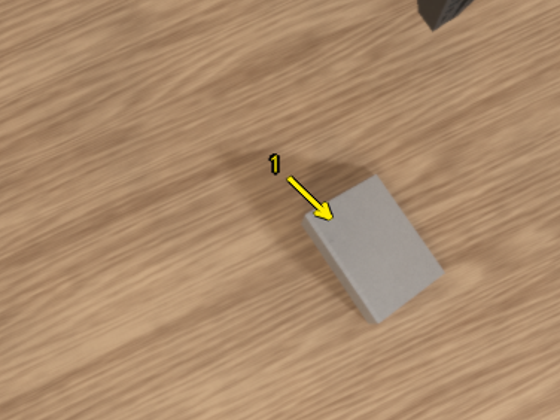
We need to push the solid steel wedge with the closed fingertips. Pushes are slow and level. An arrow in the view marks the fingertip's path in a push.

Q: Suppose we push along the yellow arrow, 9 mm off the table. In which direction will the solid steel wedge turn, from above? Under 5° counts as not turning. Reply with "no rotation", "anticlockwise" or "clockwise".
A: no rotation
